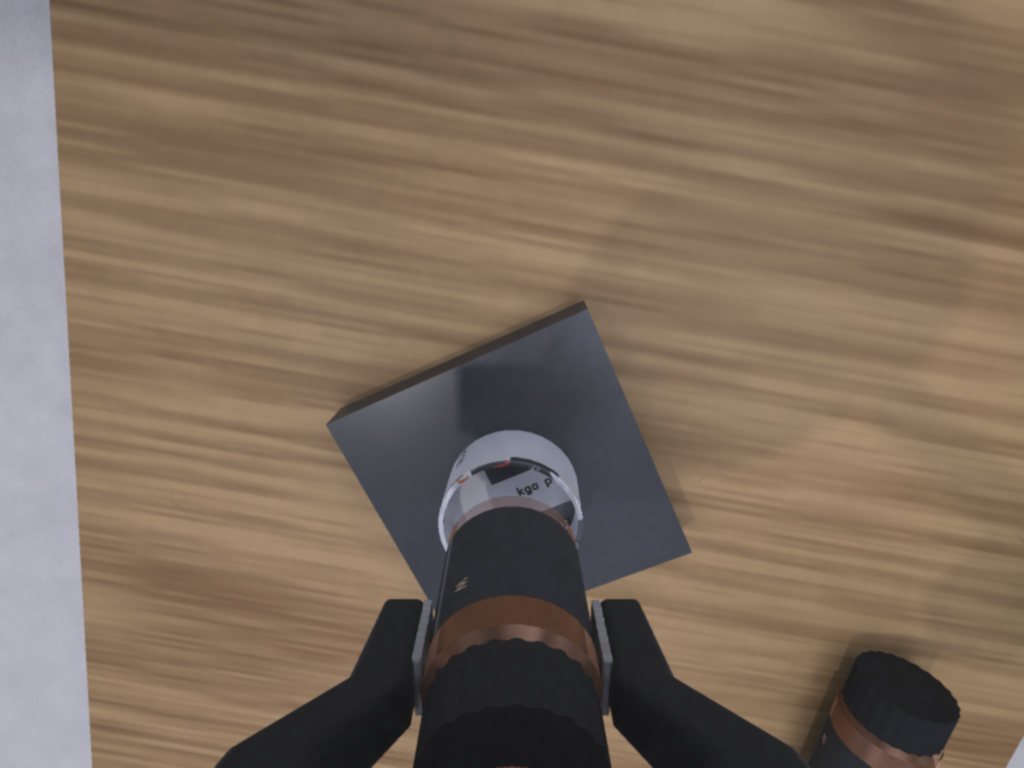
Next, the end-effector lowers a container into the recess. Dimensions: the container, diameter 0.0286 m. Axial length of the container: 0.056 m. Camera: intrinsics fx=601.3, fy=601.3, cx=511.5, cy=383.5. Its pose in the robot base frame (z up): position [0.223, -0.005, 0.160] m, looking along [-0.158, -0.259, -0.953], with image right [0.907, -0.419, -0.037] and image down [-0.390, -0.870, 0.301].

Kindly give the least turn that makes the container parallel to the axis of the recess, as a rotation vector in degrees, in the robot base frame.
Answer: [-1, -2, 0]
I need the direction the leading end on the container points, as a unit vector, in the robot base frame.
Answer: [-0.03, 0.02, -1.00]
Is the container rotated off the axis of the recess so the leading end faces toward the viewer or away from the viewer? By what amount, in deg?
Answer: 0°
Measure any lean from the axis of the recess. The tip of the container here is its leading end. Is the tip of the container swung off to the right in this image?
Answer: No.
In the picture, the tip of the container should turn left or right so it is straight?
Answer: right
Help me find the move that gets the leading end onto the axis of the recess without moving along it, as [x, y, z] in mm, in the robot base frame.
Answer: [-1.3, -0.9, 0.0]
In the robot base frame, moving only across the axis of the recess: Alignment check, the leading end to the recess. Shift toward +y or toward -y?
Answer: -y
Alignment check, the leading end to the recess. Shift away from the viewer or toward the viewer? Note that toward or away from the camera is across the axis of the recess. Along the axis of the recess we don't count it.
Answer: Away
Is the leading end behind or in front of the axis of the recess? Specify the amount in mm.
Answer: 1 mm in front
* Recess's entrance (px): [510, 527]
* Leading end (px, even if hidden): [511, 548]
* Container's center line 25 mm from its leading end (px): [511, 625]
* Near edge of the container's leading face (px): [515, 499]
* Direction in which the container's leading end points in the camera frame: [0.00, -0.30, 0.95]
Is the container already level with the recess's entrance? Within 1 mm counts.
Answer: No
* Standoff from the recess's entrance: 11 mm
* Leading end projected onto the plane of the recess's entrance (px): [513, 522]
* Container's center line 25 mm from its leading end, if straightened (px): [507, 625]
